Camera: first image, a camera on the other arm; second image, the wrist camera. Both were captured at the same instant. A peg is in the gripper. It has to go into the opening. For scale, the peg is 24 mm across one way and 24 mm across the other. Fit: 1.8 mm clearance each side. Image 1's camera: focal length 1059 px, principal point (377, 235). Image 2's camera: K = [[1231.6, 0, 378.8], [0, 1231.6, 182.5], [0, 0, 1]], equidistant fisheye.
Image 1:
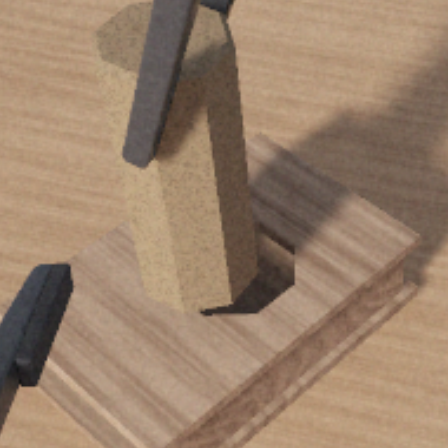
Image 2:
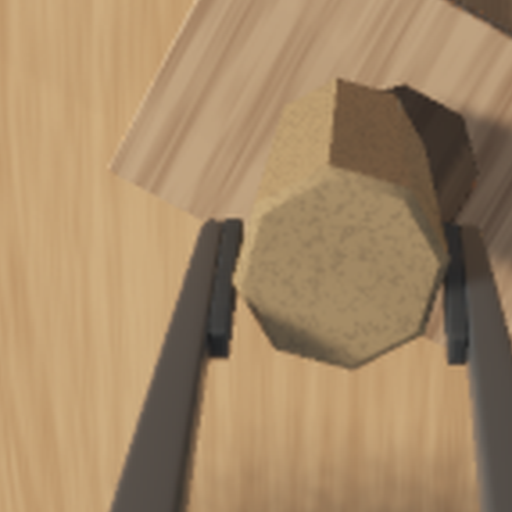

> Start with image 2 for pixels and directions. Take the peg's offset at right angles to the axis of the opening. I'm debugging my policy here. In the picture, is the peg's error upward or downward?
Upward
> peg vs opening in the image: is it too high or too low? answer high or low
high
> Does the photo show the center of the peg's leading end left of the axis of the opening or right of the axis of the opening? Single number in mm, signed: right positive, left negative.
-8.2
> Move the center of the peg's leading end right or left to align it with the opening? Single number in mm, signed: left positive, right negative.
-8.2
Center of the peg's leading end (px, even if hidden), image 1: (199, 271)
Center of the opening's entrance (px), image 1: (232, 267)
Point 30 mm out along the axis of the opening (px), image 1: (220, 169)
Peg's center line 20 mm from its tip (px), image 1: (188, 205)
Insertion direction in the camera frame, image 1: [-0.01, 0.69, 0.72]
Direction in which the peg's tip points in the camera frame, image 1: [-0.01, 0.69, 0.72]
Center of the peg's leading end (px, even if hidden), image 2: (346, 153)
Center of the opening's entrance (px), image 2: (394, 168)
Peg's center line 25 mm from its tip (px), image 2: (344, 192)
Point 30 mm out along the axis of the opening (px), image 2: (399, 217)
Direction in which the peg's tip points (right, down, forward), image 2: [-0.02, -0.25, 0.97]
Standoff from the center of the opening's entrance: 6.6 mm
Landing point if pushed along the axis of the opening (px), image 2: (346, 144)
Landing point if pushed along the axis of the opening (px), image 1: (202, 290)
